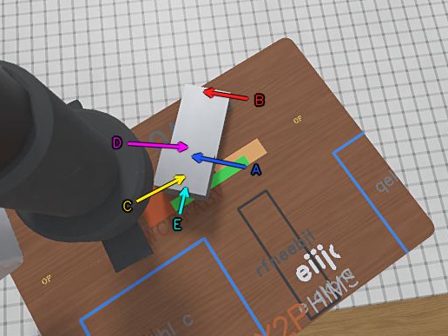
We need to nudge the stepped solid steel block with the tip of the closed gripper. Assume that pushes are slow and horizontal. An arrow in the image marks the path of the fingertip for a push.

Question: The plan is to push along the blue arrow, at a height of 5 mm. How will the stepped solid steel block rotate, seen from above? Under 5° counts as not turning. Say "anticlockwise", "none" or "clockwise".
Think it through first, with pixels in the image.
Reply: The push goes from [244, 166] to [193, 156].
In the image, it goes mostly left.
The center of mass is at [192, 153].
The push's line passes through the center of mass.
Pushing left, through the center of mass, slides it with almost no turn.
Answer: none
